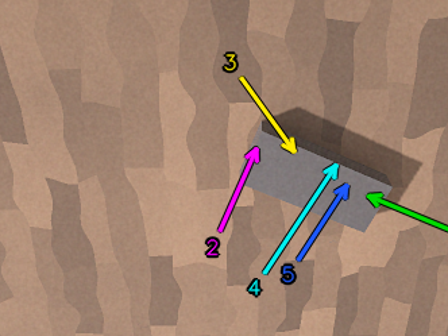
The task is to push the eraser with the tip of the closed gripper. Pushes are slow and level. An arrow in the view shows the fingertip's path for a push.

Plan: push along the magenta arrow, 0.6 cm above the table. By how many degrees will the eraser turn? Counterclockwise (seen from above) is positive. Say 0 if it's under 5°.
-36
